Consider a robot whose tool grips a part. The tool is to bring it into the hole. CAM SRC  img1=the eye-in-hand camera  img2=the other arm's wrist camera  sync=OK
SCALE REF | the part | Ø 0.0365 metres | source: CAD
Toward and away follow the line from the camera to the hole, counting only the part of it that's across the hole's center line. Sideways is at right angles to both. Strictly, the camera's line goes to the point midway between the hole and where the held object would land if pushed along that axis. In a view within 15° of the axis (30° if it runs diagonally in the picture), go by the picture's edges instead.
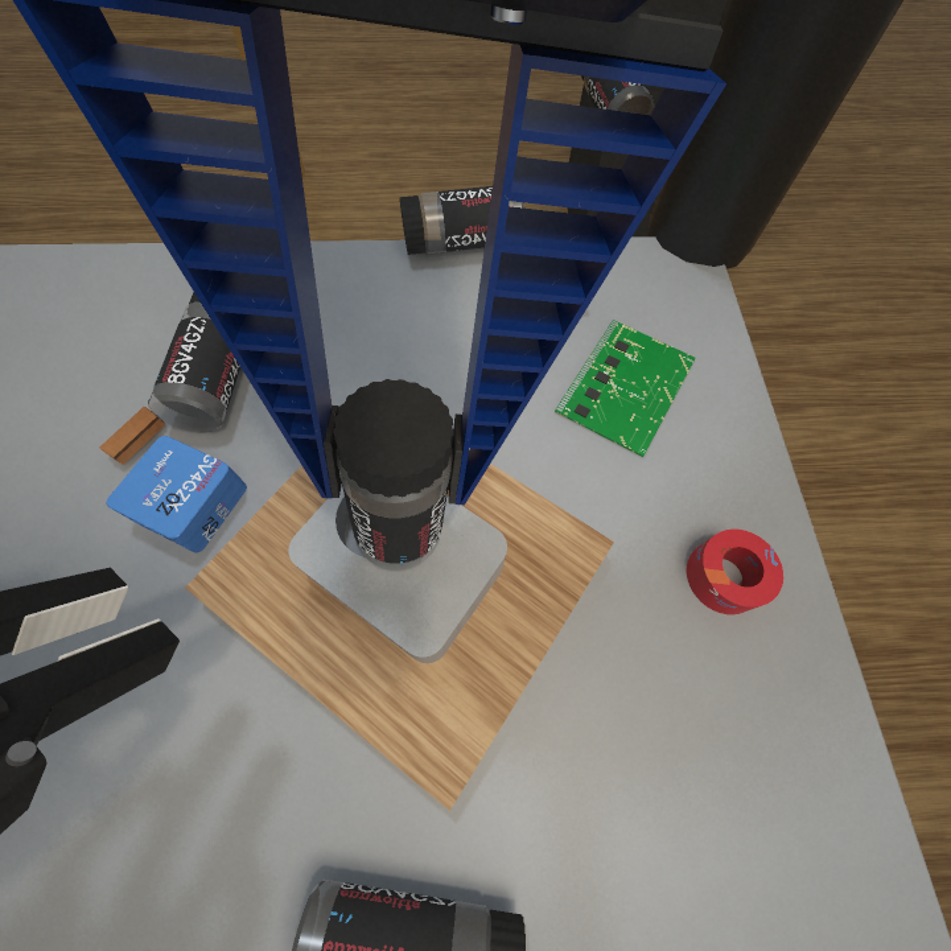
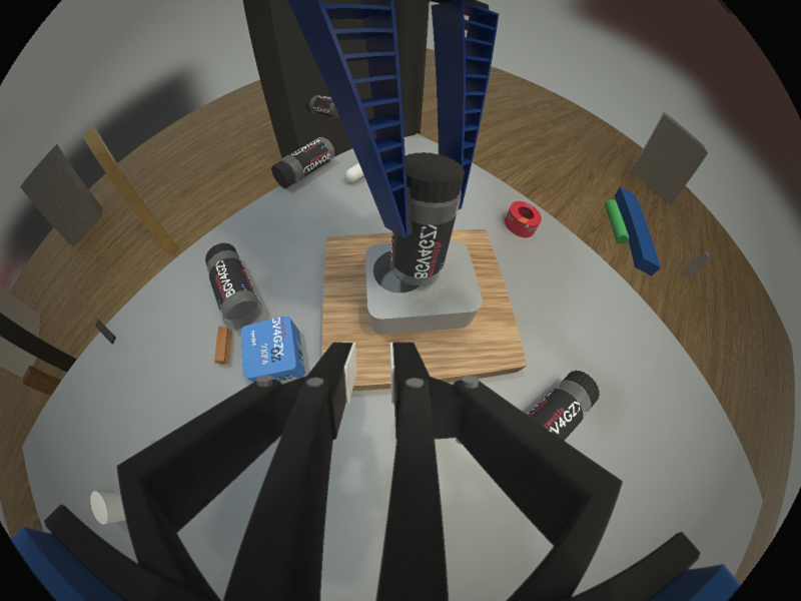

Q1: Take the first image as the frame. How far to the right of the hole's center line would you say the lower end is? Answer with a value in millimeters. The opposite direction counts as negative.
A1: 5
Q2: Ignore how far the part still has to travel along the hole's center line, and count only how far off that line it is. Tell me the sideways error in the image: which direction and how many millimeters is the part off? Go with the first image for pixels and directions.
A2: Right, 5 mm
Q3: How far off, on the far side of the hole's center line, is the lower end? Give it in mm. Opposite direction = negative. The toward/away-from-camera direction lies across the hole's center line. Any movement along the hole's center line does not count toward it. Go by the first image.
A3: -10
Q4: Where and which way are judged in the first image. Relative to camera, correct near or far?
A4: Far
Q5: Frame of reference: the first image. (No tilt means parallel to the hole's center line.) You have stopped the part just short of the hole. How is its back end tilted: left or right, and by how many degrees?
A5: Right, 7°
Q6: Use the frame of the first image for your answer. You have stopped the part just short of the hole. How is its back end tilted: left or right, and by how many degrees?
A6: Right, 7°
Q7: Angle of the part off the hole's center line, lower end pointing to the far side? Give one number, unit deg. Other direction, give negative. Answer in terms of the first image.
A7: -1
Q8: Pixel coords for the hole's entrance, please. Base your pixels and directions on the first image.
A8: (379, 516)
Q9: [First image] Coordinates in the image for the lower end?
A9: (398, 530)
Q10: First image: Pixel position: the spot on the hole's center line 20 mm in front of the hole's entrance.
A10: (371, 499)
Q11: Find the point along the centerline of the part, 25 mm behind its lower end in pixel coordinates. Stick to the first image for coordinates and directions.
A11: (397, 504)
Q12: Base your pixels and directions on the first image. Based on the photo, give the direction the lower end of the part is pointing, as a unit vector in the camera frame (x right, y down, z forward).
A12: [-0.12, 0.48, 0.87]
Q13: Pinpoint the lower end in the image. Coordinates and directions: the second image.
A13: (416, 267)
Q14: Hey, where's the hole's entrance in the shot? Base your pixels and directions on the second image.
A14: (399, 270)
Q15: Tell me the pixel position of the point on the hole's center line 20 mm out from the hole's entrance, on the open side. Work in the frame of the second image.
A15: (400, 252)
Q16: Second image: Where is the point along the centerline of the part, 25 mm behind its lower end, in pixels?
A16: (420, 240)
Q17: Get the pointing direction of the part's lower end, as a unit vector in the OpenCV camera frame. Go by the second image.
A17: [-0.04, 0.57, 0.82]
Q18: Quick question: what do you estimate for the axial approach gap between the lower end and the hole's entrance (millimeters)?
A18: 4
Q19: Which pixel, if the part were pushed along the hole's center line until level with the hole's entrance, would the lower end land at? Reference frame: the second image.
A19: (415, 270)
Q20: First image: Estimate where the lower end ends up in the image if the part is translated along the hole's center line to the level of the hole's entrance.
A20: (399, 532)
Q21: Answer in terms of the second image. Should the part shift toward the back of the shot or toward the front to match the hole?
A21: Toward the front
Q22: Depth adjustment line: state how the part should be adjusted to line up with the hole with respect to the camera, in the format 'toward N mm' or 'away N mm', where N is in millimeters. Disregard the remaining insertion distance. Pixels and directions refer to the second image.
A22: toward 2 mm
